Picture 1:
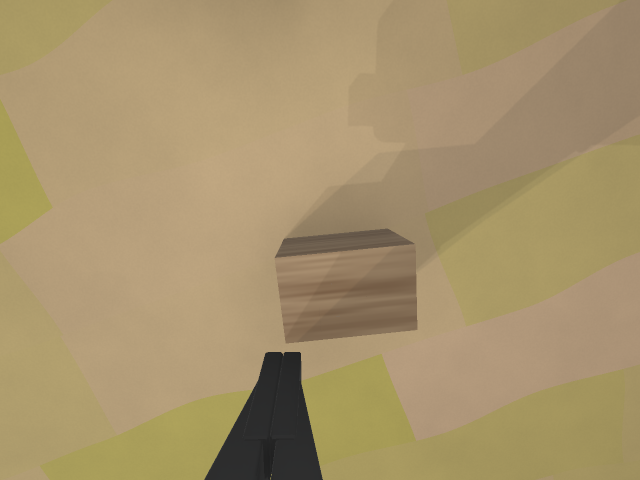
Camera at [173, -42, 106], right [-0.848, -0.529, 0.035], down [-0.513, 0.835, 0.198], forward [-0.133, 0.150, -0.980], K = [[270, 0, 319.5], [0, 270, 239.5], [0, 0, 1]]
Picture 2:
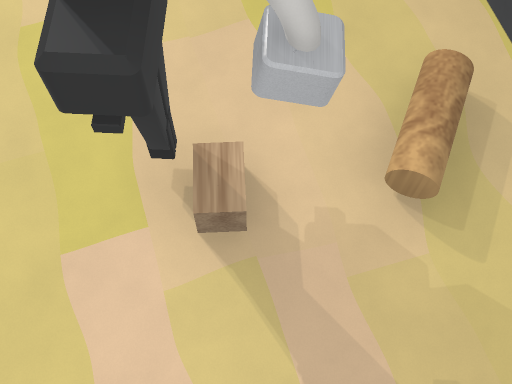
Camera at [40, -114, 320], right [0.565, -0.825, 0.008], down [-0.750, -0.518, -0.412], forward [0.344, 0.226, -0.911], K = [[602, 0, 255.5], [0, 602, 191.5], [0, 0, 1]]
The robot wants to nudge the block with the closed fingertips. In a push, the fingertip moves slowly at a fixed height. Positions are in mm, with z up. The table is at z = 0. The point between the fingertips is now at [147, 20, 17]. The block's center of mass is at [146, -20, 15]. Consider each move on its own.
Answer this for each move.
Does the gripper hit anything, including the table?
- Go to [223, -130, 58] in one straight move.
Yes.
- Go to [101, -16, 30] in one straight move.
No.
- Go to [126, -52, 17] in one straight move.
Yes.
